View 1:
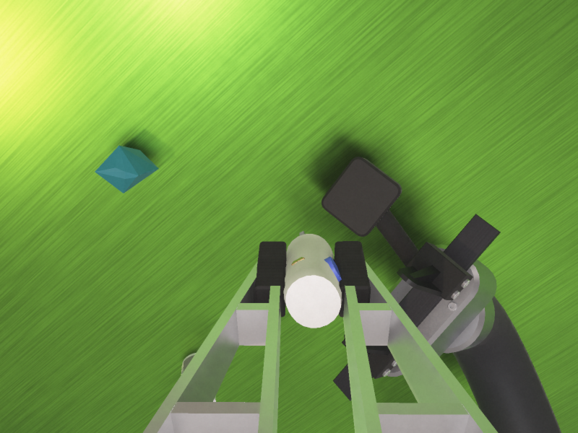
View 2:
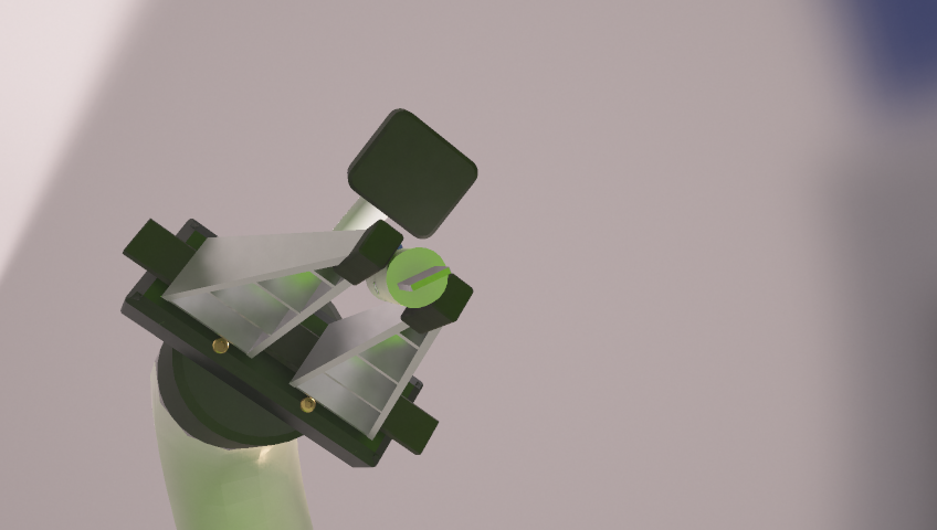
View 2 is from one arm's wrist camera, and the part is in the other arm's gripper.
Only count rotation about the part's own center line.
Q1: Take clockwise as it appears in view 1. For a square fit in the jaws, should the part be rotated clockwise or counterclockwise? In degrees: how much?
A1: 29 deg clockwise
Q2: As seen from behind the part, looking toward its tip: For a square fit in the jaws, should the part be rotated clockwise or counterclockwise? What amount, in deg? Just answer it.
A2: 29 deg clockwise
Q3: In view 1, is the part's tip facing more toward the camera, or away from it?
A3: Away
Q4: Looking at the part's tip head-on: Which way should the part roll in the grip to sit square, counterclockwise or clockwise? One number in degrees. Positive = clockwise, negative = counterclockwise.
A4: -29
